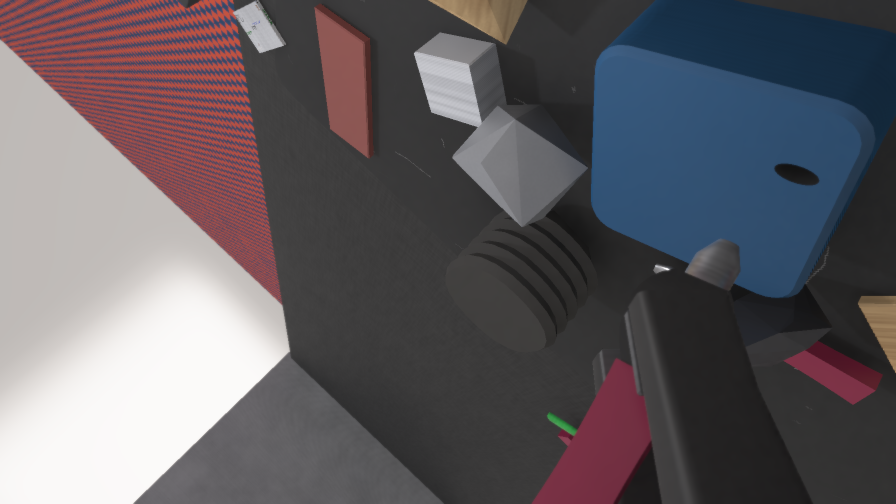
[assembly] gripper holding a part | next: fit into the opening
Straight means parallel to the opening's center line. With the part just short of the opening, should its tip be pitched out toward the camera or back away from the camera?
Back away from the camera

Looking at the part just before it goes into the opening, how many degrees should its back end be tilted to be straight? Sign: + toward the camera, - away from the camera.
+13.1°

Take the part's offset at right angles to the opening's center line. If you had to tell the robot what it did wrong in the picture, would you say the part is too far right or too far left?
I'd say it's too far left.

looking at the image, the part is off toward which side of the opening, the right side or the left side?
the left side

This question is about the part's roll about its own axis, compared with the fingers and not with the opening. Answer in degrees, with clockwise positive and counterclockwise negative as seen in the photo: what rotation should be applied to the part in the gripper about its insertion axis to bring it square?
+15.2°

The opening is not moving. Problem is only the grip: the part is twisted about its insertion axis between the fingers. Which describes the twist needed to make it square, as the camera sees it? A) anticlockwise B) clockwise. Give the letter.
B

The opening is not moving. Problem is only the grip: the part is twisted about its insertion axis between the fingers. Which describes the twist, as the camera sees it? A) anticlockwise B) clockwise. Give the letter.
A
